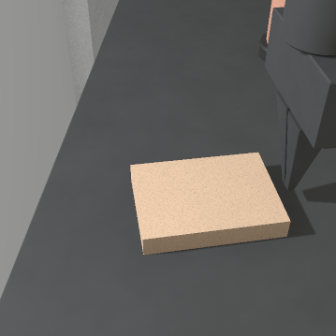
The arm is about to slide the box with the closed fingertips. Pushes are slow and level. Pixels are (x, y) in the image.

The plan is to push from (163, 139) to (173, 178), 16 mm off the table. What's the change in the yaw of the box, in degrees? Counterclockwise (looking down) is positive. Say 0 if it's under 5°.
12
